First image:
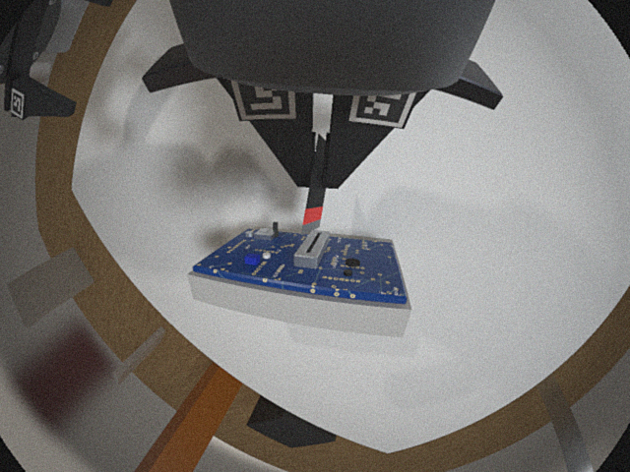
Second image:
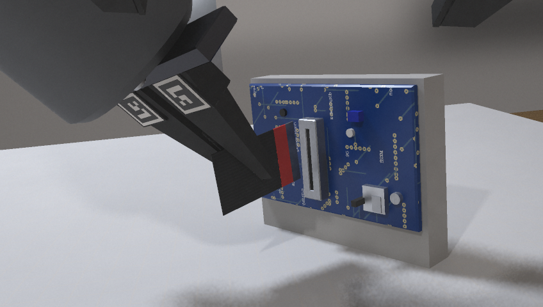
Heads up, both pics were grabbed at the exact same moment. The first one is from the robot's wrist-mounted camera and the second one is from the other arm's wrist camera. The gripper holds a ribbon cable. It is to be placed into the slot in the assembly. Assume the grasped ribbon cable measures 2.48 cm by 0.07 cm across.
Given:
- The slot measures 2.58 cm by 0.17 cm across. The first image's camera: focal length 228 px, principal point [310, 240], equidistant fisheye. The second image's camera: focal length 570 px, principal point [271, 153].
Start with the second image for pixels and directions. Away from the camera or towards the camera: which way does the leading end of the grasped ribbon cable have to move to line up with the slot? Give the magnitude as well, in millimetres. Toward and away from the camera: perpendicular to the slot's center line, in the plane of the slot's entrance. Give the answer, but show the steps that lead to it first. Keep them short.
The second image: tip at [296, 150], slot at [309, 160]
The first image: tip at [311, 230], slot at [314, 241]
Let g be the gap along the axis, d the offset away from the second image's camera, and s the offset downward in the second image
s ≈ -5.4 mm
In the second image it looks 3.7 mm out along the axis: 0.71 g + 0.7 d + 0.01 s = 3.7
In the first image it looks -1.3 mm across the axis (right is positive): 0.99 d - 0.11 s = -1.3
Solving: g = 7.2 mm, d = -1.9 mm
Final answer: 1.9 mm away

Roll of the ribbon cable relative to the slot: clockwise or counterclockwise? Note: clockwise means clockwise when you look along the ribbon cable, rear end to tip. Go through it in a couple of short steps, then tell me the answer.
Across its tip, its midline runs from [292, 122] to [300, 177]
Matched to the slot, that would run from [290, 121] to [302, 177]
So it's rolled about 5° clockwise
Final answer: clockwise

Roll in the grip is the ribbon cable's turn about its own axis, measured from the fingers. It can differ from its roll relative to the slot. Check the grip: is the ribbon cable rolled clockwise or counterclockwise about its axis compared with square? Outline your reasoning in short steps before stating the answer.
Across its tip, its midline runs from [292, 122] to [300, 177]
Square in the fingers, that would run from [287, 121] to [305, 178]
So it's rolled about 17° clockwise
Final answer: clockwise

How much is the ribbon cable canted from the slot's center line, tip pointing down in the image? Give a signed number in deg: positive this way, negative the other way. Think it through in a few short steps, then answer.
Tip at [296, 150]
30 mm back along its center line: [236, 177]
If it were straight, that would be at [239, 166]
The difference has a component of 9.0 px down in the image
At about 2.71 px/mm, that's 9.0 / 2.71 = 3.3 mm
Its rear end leans asin(3.3 / 30) = 6° that way, so its tip points up in the image
Final answer: -6

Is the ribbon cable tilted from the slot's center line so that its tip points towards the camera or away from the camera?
towards
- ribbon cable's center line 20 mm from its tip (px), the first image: [319, 184]
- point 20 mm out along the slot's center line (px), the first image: [315, 198]
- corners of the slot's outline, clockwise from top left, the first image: [317, 232], [321, 232], [309, 252], [305, 252]
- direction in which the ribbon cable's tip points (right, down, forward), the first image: [-0.16, 0.96, 0.24]
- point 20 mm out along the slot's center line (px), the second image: [274, 171]
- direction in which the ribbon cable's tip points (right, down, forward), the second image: [0.77, -0.34, 0.54]
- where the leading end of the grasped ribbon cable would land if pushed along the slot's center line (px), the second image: [308, 146]
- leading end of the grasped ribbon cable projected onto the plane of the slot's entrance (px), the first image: [311, 245]

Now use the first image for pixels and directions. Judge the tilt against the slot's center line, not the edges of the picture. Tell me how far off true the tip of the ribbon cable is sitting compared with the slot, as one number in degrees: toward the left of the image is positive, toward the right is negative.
8°

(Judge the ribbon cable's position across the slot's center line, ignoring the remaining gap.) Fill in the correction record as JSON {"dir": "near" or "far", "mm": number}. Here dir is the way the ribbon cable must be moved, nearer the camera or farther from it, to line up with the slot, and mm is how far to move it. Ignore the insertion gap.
{"dir": "far", "mm": 5.6}

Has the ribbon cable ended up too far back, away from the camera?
No
